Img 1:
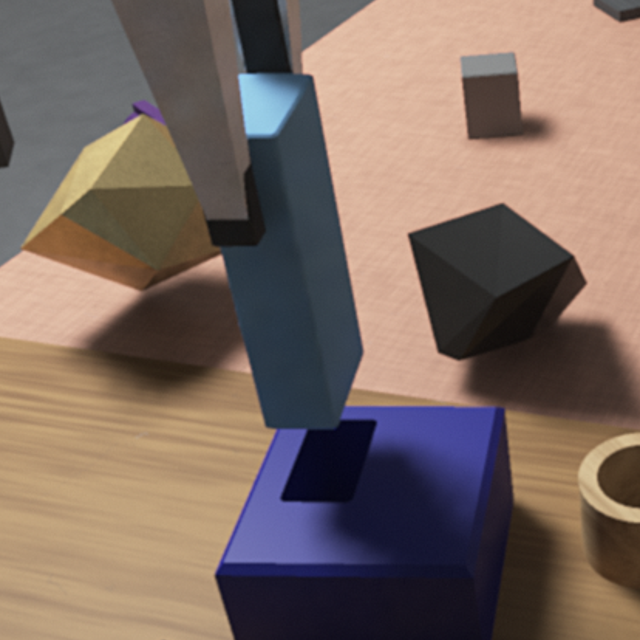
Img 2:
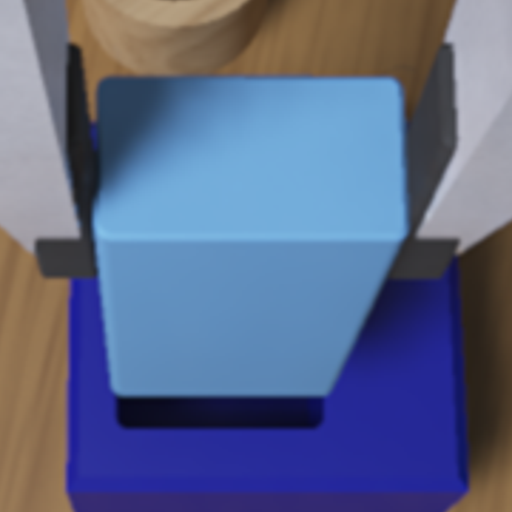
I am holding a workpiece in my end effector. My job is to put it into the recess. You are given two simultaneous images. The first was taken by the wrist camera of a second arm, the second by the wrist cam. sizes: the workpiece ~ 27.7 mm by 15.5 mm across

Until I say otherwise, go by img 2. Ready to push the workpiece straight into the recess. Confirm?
Yes. It's lined up and straight, so push it straight in.
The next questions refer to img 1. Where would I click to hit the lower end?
(316, 389)
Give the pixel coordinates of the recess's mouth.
(330, 458)
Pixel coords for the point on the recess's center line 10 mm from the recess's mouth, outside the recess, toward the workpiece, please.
(323, 424)
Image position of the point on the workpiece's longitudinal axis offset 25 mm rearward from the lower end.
(296, 293)
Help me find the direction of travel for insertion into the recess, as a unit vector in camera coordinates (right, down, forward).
[0.03, 0.83, 0.56]
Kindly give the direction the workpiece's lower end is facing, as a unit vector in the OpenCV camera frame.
[0.03, 0.83, 0.56]
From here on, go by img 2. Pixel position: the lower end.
(221, 335)
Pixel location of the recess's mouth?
(219, 370)
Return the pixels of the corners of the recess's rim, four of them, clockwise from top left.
(116, 313), (321, 313), (324, 429), (115, 429)
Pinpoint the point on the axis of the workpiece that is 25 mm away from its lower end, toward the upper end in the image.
(230, 282)
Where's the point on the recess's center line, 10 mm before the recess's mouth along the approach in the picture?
(221, 354)
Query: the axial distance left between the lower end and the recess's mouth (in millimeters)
20
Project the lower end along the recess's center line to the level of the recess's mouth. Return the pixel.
(217, 369)
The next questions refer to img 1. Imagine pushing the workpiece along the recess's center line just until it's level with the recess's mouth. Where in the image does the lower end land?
(331, 458)
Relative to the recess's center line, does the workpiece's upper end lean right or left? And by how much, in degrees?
0°
